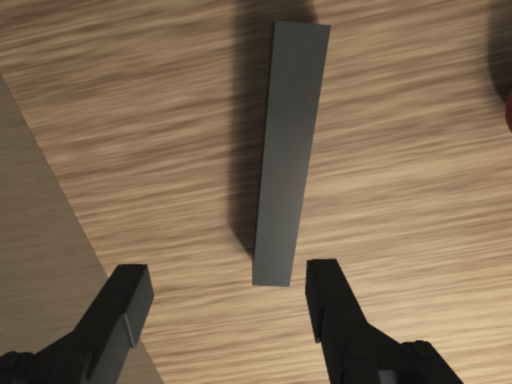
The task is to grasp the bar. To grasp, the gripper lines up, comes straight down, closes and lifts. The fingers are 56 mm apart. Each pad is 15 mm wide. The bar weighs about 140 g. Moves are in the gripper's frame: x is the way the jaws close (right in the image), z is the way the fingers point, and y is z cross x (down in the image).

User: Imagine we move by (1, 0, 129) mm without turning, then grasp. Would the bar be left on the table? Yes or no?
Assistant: Yes
